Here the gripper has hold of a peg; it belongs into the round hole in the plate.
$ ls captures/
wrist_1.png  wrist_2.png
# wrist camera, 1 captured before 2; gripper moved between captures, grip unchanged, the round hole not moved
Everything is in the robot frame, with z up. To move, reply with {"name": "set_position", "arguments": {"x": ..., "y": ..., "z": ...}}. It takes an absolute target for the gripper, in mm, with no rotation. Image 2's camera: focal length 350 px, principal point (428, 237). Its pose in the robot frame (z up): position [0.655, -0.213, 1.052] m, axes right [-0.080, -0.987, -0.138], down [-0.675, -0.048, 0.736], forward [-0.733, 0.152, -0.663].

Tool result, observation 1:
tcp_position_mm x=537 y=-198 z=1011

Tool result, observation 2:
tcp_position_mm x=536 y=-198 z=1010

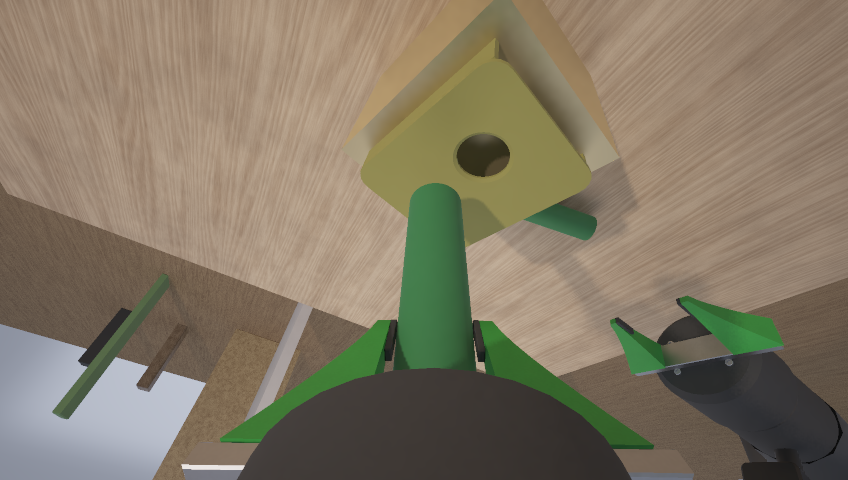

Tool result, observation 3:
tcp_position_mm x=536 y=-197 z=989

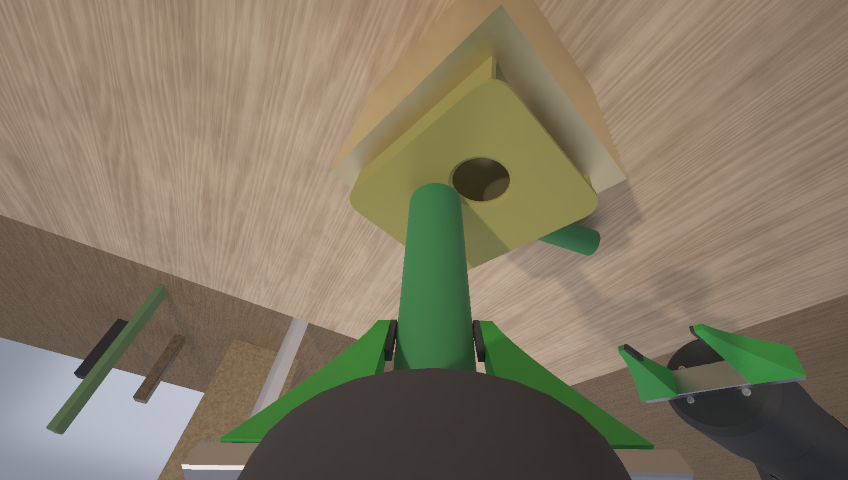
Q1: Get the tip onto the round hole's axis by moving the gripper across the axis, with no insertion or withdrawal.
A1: {"name": "set_position", "arguments": {"x": 549, "y": -221, "z": 989}}
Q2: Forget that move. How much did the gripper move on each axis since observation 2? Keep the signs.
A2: x=0 y=1 z=-21
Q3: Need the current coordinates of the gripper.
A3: x=536 y=-197 z=989
